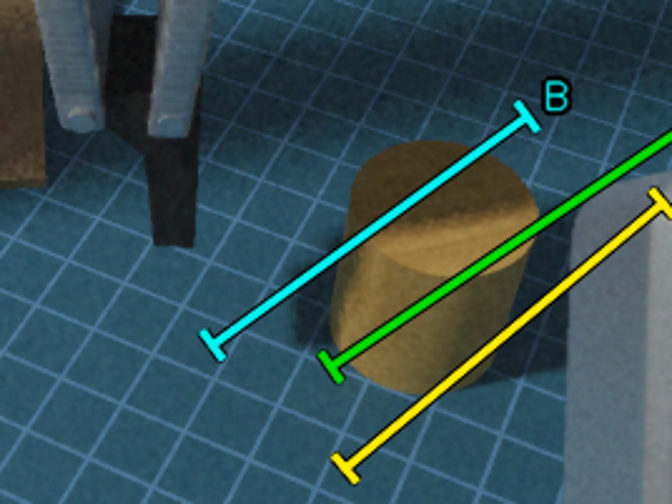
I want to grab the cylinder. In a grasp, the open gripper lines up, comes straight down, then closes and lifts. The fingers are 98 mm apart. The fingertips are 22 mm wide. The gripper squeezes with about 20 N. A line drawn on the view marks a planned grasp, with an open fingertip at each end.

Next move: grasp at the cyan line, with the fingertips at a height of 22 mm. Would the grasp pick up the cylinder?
Yes.
